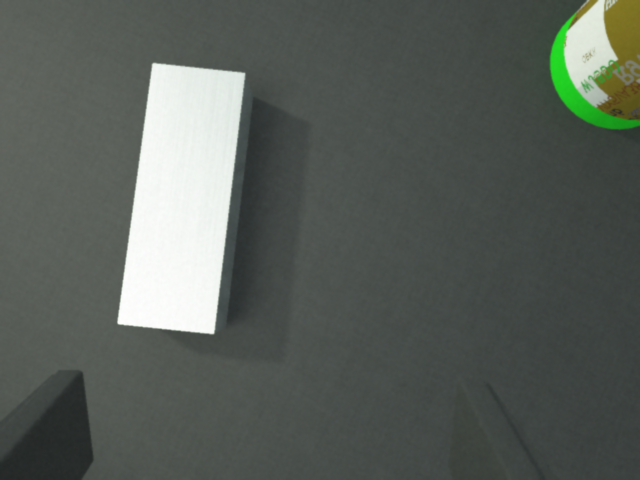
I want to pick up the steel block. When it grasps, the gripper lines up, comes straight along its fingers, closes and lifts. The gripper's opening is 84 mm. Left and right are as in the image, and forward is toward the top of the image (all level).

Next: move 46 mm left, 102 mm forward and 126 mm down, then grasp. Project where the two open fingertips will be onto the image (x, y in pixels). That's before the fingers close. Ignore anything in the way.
(120, 136) and (288, 140)

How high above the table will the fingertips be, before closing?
8 mm

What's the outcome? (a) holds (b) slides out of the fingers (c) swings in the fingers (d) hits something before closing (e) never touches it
c

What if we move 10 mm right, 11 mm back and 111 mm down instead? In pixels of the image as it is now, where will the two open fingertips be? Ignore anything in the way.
(224, 371) and (408, 374)

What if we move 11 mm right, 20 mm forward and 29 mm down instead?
(174, 316) and (461, 322)

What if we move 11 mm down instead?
(109, 403) and (440, 410)

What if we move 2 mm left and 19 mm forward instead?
(84, 334) and (443, 341)
